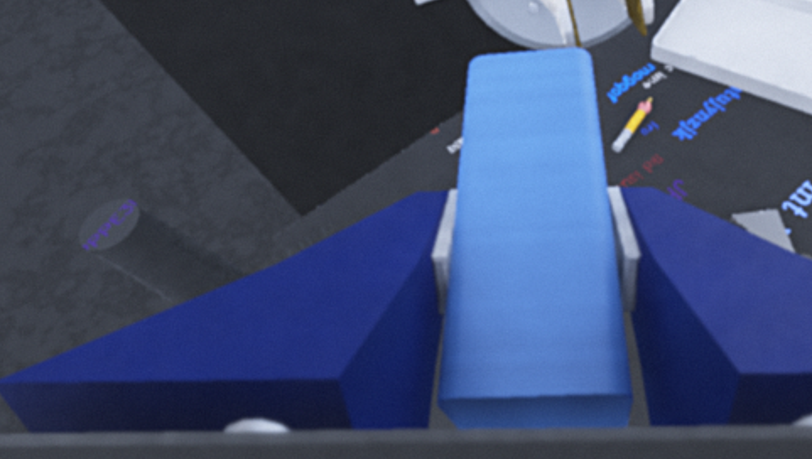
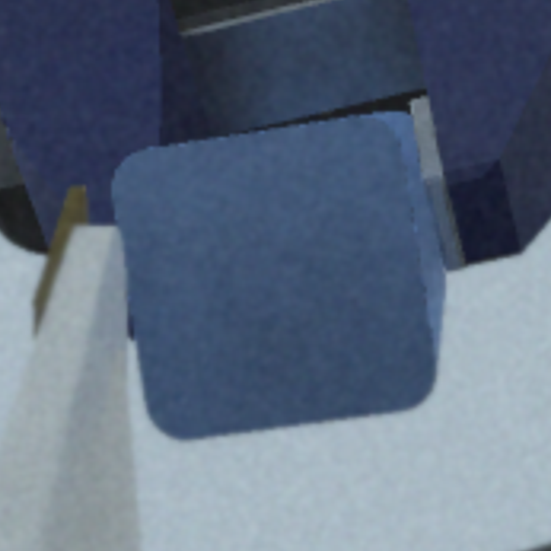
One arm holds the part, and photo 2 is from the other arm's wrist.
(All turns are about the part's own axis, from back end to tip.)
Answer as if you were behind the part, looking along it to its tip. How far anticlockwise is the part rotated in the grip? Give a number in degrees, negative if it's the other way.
+4.3

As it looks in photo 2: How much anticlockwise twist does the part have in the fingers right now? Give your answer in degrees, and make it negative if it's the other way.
-4.3

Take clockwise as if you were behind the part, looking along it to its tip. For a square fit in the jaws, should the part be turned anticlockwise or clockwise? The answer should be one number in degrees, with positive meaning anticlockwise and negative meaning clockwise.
-4.3
